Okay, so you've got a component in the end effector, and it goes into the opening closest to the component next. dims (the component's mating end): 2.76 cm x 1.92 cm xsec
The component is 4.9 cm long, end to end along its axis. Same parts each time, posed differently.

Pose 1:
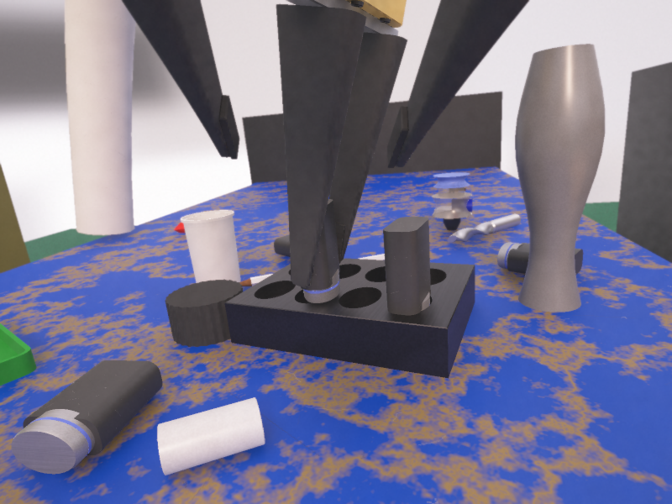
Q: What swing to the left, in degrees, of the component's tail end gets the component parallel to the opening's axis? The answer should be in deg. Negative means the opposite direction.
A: -1
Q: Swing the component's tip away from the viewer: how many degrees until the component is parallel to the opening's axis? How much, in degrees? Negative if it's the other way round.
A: -1
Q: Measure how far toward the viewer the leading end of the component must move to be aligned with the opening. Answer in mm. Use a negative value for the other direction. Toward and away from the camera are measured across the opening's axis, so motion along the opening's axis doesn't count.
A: -5.8
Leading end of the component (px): (322, 293)
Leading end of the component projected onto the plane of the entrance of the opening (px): (322, 296)
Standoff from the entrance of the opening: 1.5 mm

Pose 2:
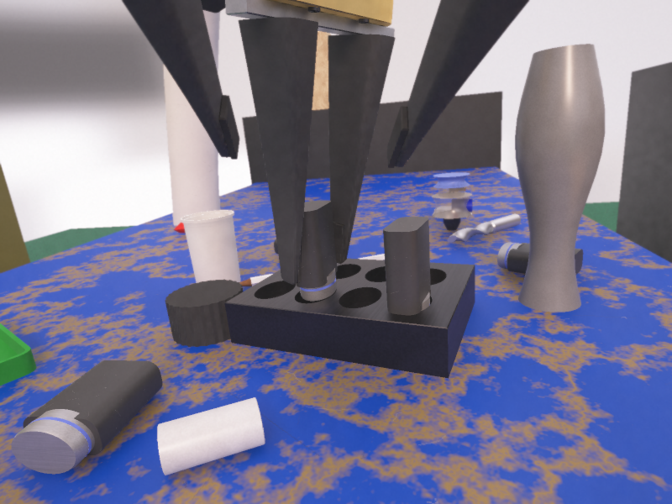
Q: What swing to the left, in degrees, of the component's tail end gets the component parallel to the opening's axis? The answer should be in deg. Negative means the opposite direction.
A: 0
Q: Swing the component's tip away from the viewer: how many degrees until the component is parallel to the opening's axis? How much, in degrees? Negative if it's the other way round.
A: 0
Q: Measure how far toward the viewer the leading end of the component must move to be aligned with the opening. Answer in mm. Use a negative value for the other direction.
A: 0.8
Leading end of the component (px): (319, 291)
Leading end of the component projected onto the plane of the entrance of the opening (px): (319, 292)
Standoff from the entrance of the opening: 0.1 mm

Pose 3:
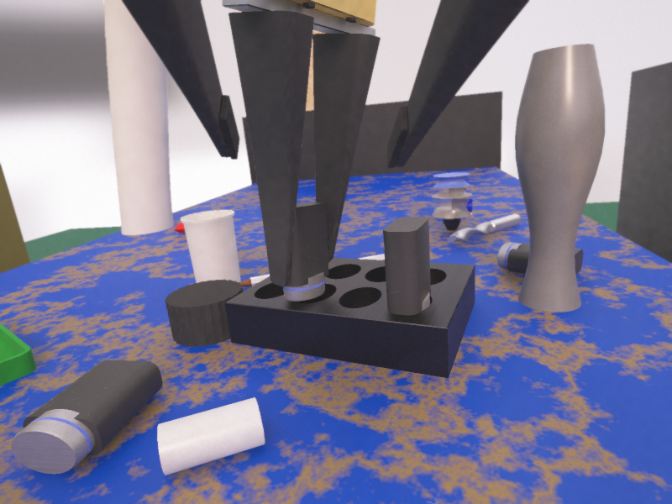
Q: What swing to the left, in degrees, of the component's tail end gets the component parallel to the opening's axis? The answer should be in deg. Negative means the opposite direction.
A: 3
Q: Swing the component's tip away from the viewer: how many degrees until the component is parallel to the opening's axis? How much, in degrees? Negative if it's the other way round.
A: 5
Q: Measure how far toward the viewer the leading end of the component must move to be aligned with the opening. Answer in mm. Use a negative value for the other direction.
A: -3.9
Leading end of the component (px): (305, 294)
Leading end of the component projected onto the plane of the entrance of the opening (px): (305, 296)
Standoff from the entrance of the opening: 1.5 mm
